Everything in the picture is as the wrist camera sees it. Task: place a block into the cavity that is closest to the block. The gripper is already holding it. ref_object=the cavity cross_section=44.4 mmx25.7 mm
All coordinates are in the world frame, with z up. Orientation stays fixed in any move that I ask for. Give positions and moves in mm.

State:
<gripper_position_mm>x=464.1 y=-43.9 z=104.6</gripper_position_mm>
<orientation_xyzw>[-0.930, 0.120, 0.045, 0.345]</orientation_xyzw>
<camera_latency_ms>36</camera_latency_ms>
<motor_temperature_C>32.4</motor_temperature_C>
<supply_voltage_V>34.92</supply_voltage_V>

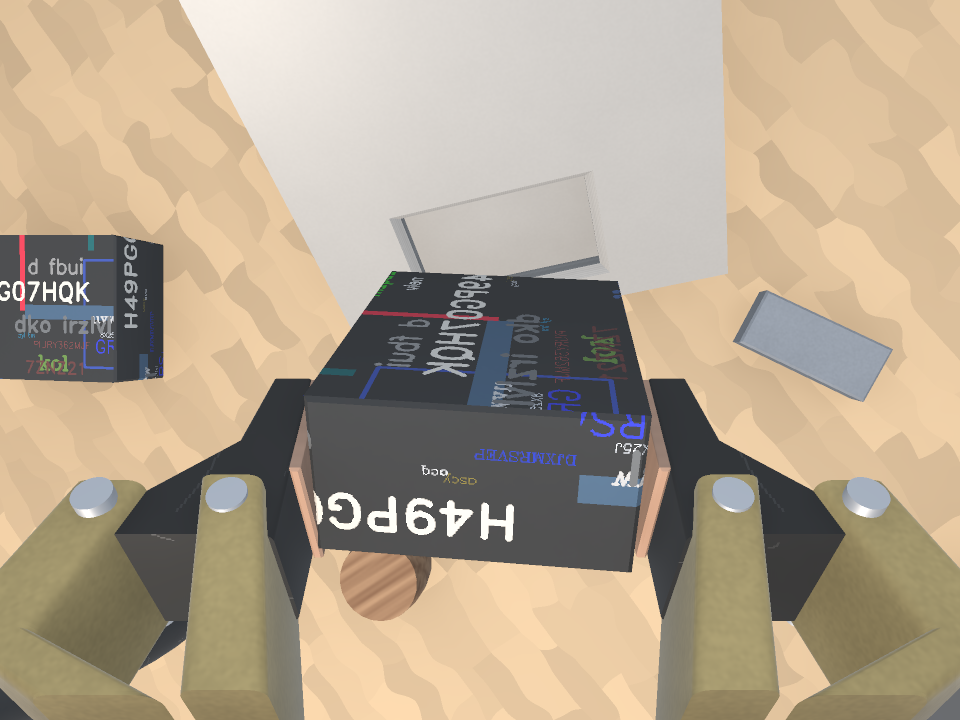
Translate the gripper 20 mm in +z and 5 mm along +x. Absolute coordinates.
x=469.1 y=-43.9 z=124.6
